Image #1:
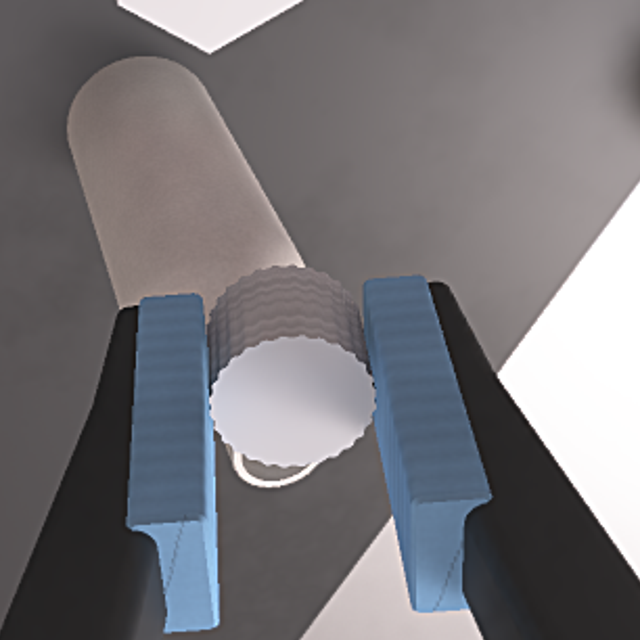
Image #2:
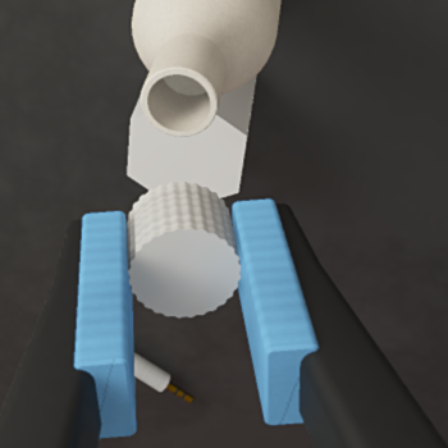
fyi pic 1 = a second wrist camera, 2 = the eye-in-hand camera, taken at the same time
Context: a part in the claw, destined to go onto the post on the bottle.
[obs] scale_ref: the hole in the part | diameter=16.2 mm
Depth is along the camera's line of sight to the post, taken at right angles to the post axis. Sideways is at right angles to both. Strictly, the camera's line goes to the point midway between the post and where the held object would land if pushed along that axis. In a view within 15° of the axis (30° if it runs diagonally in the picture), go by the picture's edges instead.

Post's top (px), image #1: (280, 449)
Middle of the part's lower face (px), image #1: (284, 329)
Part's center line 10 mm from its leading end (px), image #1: (289, 377)
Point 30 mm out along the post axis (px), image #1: (348, 608)
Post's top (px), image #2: (178, 103)
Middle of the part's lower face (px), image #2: (179, 225)
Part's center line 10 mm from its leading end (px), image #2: (182, 257)
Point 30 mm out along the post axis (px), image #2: (149, 193)
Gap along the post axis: 0.43 cm
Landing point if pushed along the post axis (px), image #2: (182, 213)
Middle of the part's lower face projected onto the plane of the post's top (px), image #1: (275, 311)
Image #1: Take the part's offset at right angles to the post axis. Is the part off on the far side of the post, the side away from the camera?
No
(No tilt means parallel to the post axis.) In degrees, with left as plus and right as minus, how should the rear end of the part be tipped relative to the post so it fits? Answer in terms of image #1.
-12°
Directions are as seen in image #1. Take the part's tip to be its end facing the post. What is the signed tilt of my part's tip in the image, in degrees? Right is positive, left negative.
12°
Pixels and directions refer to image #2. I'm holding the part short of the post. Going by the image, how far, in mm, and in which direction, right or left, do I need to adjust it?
6.4 mm, left
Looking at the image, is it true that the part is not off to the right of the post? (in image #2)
No
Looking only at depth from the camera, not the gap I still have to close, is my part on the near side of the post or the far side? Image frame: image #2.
It's on the far side.
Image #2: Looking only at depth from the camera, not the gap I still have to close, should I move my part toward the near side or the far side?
Toward the near side.
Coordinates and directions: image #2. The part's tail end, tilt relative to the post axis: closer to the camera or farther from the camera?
Closer
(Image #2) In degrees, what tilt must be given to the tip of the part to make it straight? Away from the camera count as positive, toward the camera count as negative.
-3°
